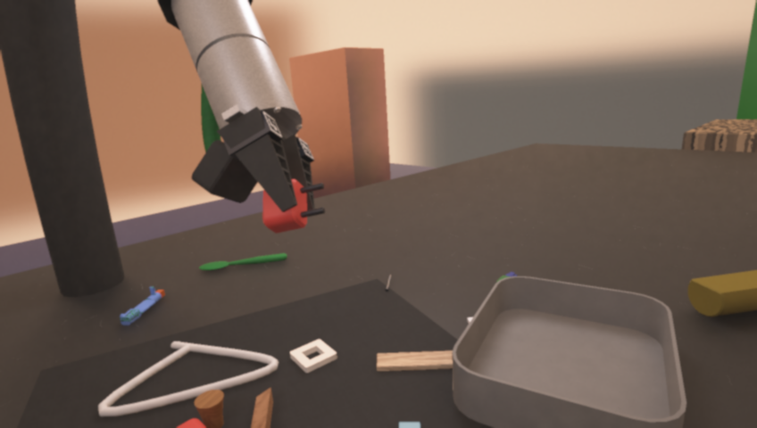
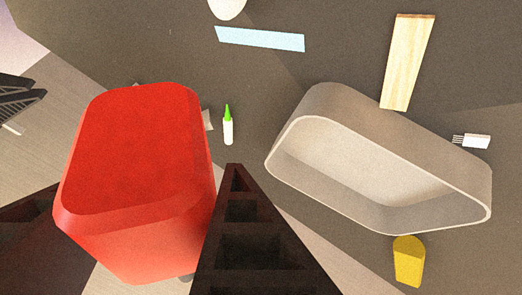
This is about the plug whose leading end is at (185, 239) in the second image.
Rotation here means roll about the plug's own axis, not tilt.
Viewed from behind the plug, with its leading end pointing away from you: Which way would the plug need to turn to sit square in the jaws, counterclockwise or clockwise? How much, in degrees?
clockwise, 14°
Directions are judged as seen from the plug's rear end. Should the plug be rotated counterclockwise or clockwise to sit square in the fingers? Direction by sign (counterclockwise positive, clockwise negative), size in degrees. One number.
-14
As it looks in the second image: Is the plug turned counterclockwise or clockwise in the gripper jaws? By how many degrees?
counterclockwise, 14°
